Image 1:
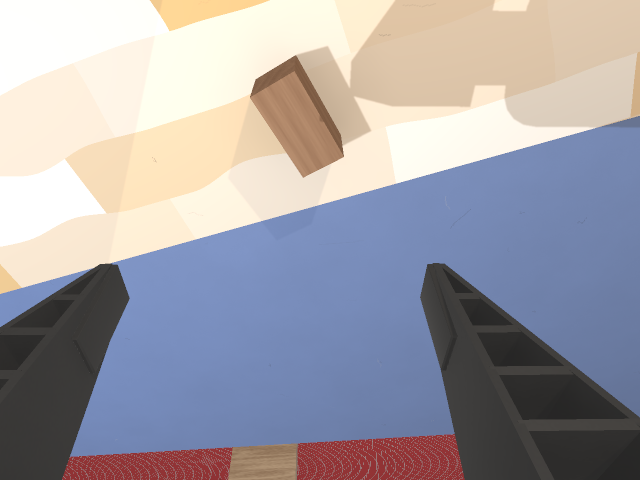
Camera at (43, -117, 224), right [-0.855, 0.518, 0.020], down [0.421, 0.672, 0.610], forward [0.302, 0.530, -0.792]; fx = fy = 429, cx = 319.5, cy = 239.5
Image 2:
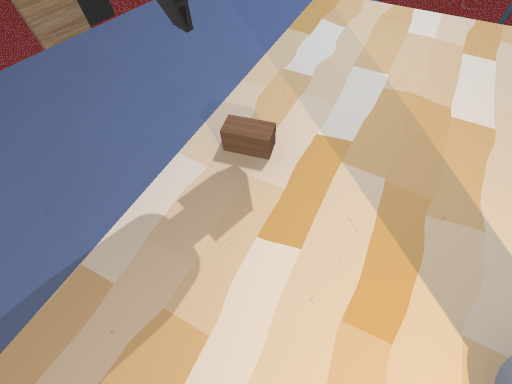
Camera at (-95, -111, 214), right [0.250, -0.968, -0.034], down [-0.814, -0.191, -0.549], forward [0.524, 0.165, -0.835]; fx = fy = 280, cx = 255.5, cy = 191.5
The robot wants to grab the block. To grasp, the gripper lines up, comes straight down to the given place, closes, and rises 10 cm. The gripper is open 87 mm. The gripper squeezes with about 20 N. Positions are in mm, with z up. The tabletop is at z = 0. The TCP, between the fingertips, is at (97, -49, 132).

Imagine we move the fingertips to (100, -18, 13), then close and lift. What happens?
A finger catches its edge, and pushes it aside.

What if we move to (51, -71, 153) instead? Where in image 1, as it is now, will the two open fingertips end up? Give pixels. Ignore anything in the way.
(169, 193) and (620, 194)

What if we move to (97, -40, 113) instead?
(165, 260) and (422, 259)

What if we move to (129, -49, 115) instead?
(75, 283) and (329, 283)
